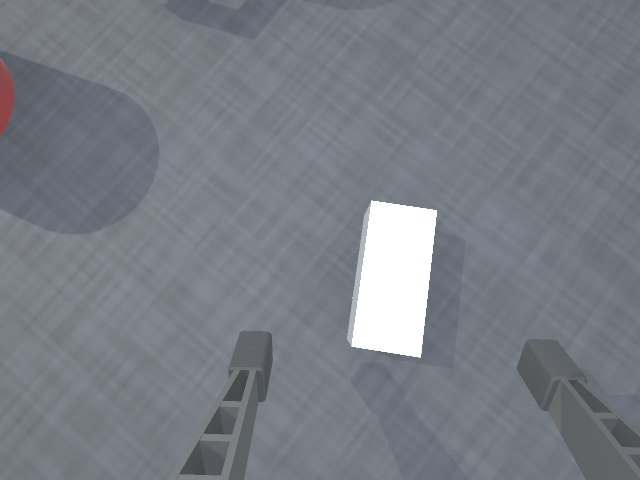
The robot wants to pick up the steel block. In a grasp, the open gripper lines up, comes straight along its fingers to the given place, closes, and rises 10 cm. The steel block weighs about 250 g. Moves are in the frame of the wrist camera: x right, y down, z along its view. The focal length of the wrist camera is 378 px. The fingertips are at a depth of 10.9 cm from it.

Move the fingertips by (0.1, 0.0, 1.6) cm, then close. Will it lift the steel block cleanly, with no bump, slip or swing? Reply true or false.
false

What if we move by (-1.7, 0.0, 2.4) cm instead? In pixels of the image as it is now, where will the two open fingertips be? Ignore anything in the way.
(233, 327) and (434, 333)

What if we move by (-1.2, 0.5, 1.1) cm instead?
(237, 353) and (462, 360)
